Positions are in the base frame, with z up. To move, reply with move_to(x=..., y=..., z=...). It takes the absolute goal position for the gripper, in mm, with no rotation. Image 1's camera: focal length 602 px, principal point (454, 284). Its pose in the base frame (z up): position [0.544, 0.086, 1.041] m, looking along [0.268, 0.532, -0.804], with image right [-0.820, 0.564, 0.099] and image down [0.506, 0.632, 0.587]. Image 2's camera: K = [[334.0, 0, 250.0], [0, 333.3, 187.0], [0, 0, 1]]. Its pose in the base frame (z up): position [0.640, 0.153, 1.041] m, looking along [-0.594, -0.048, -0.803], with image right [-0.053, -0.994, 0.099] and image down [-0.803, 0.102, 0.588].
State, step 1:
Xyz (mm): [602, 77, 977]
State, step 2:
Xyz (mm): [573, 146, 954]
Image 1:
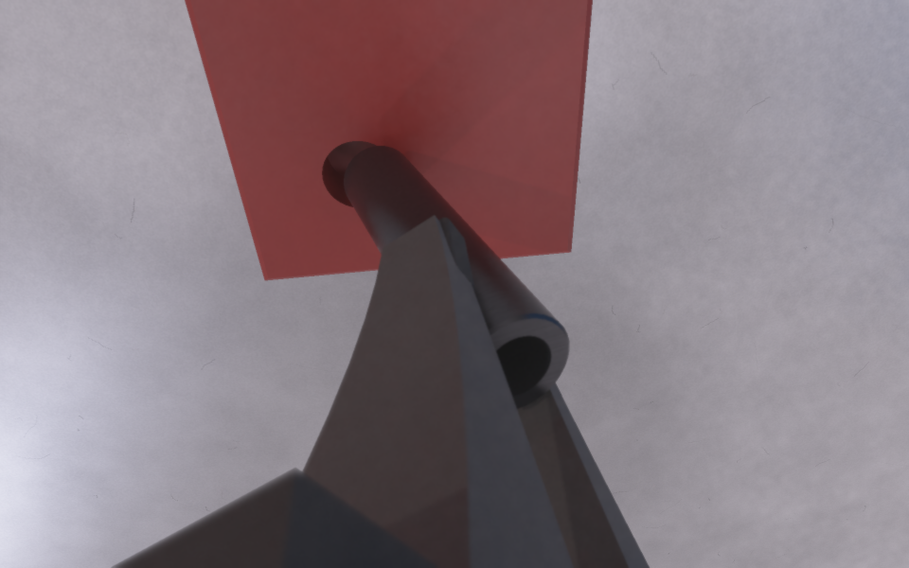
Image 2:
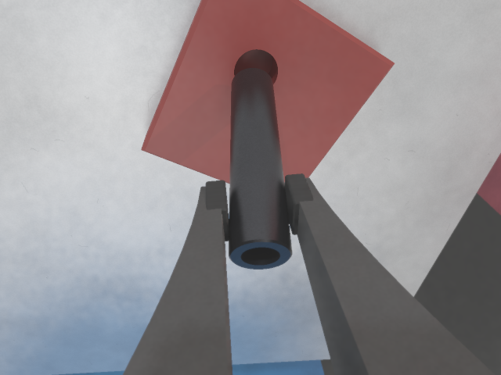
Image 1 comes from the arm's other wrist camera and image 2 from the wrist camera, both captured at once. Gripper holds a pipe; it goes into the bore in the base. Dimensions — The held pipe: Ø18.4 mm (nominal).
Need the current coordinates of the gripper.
[573, 146, 954]
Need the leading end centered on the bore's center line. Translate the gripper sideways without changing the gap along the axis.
move_to(x=578, y=144, z=954)
